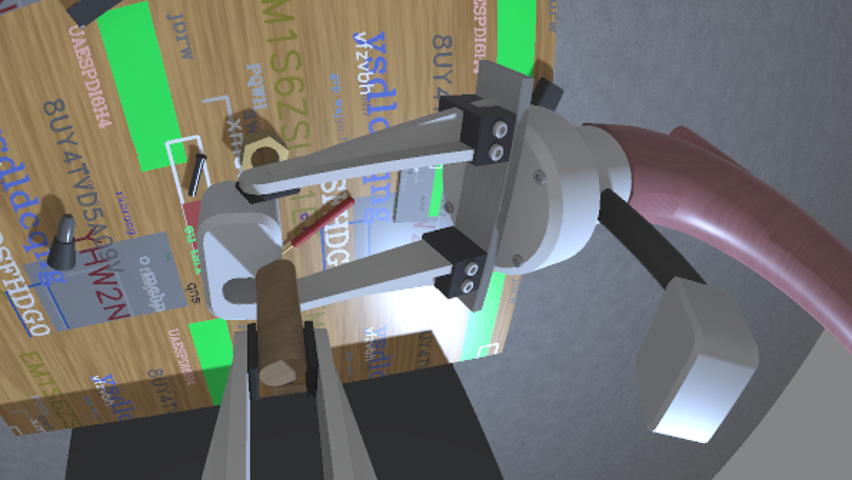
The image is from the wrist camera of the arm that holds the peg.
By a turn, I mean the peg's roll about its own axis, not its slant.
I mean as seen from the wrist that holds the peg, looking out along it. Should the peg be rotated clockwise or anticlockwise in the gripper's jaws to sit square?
Clockwise

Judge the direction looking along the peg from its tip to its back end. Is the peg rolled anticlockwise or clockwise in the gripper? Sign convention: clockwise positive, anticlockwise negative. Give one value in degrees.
28

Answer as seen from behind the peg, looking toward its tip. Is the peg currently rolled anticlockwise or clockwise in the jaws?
Anticlockwise

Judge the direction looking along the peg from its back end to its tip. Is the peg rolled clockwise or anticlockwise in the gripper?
Anticlockwise
